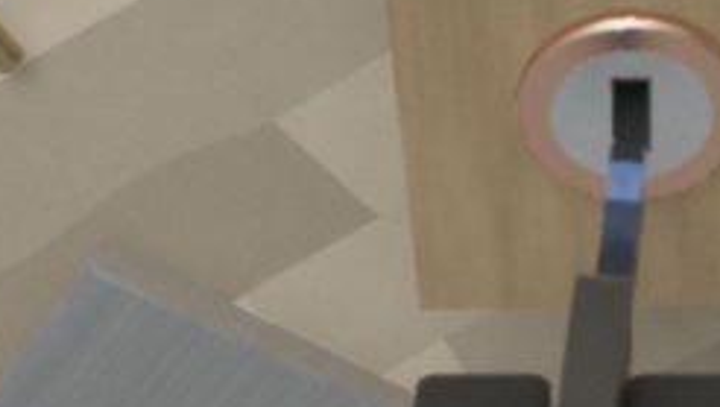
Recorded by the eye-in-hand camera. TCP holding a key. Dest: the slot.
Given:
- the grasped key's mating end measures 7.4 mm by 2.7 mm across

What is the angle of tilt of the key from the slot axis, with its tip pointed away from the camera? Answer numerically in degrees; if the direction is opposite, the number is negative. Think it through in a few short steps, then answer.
If it were straight, the key would be seen about 40° from end-on
It's seen about 38° from end-on
Its rear end leans 40 - 38 = 2° nearer to the camera, so its tip points further from the camera
So: 2
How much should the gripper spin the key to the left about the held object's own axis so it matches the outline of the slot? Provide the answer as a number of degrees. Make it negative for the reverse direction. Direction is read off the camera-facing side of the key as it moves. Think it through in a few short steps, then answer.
Across its tip, its midline runs from [613, 154] to [646, 156]
Matched to the slot, that would run from [613, 155] to [646, 156]
So it's rolled about 2° to the right
So: 2
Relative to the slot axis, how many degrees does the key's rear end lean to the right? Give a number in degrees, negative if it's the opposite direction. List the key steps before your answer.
Tip at [630, 155]
20 mm back along its center line: [610, 324]
If it were straight, that would be at [633, 330]
The difference has a component of 23.3 px to the left
At about 13.77 px/mm, that's 23.3 / 13.77 = 1.7 mm
Its rear end leans asin(1.7 / 20) = 5° that way, so its tip points to the right
So: -5
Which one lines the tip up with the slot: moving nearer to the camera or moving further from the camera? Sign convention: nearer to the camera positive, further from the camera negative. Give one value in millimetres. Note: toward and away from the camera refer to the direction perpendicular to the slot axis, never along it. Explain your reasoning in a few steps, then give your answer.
Tip at [630, 155], slot at [631, 116]
Gap along the axis ≈ 5.2 mm
Pushed straight in, it lands at [629, 115]
Its miss has a component of 0.5 px nearer to the camera
Scale that way ≈ 9.49 px/mm
Offset = 0.5 / 9.49 = 0.1 mm
So: -0.1
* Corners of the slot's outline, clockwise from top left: [610, 77], [650, 76], [651, 153], [612, 154]
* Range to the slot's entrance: 16.5 cm
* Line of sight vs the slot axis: 38°
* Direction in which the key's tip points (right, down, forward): [0.09, -0.59, 0.80]
